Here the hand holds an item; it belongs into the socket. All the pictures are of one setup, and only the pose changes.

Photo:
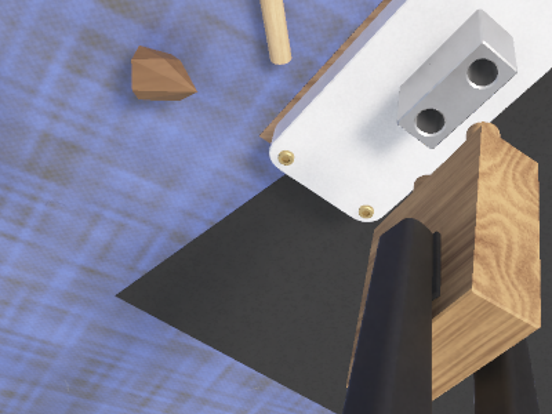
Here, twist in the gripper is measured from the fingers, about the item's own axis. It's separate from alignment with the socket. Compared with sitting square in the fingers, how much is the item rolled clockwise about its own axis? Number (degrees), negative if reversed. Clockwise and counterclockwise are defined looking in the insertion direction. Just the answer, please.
-10.6
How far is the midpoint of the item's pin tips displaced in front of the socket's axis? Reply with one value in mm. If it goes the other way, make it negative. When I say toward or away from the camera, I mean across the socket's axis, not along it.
+3
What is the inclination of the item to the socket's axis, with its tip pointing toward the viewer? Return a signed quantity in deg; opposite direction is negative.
+3.9
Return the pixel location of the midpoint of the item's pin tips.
[455, 160]
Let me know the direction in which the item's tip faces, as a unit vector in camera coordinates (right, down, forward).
[0.07, -0.73, 0.68]
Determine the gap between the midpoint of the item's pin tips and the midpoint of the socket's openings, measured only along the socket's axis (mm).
30 mm

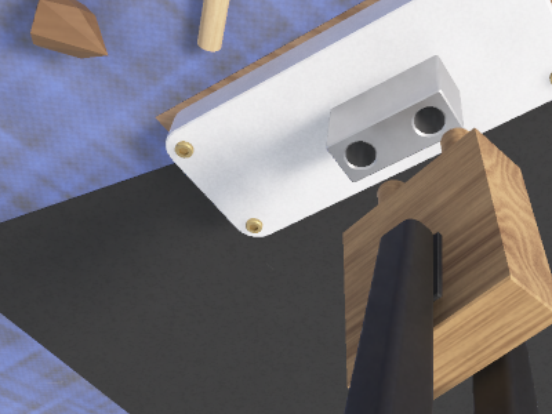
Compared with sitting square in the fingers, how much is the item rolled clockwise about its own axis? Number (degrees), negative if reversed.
-0.1
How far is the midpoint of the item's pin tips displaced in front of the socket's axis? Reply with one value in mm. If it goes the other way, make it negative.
+4
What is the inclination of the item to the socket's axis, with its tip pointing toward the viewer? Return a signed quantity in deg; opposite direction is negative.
+1.6
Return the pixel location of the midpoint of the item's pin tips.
[424, 166]
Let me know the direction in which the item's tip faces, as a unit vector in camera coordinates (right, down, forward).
[-0.11, -0.68, 0.72]
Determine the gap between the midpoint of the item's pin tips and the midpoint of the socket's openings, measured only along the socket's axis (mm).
17 mm

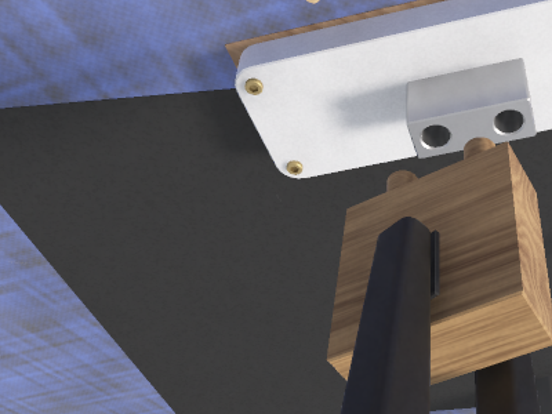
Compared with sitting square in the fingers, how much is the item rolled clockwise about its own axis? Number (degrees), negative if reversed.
+14.5
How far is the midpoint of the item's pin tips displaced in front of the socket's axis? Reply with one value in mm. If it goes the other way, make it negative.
+13
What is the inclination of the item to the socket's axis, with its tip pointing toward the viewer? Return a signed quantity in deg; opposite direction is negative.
-5.9
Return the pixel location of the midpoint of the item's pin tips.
[440, 165]
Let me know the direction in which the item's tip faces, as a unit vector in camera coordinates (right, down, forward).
[0.00, -0.68, 0.73]
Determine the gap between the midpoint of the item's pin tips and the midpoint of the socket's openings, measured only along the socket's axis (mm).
27 mm

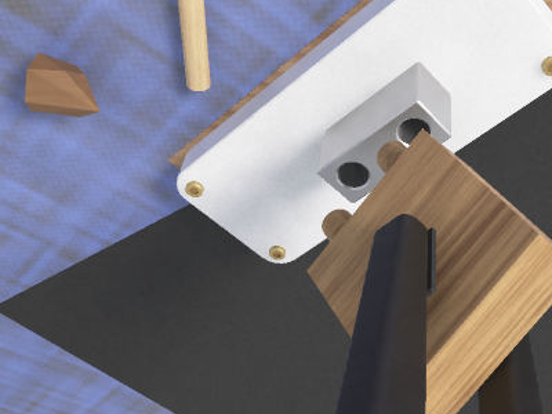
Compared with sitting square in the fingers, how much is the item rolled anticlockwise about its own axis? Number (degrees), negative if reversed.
+3.2
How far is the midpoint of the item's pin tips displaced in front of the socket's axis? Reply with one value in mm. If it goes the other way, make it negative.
+1
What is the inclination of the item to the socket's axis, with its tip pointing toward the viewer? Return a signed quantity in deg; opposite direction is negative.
-10.4
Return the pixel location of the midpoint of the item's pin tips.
[363, 188]
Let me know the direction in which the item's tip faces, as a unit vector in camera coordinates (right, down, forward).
[-0.47, -0.53, 0.71]
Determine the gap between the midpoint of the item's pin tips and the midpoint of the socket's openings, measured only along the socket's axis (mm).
15 mm
